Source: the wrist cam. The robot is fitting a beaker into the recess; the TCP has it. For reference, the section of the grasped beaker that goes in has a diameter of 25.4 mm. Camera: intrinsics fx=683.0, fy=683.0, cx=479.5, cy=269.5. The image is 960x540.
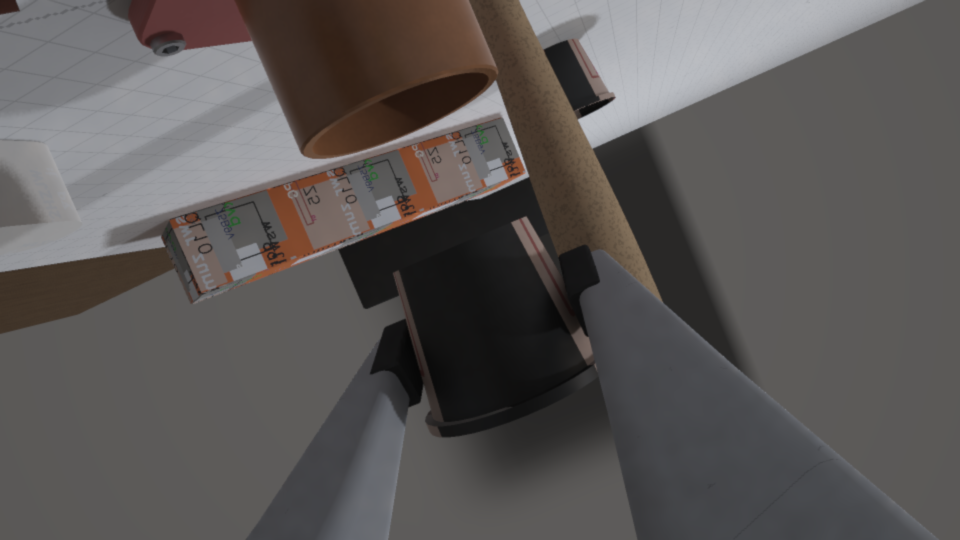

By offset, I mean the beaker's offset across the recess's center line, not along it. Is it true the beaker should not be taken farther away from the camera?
Yes

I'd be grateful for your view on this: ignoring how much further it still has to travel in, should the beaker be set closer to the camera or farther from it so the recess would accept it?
closer

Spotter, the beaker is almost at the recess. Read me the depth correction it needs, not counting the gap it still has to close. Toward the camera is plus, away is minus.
+2.7 mm
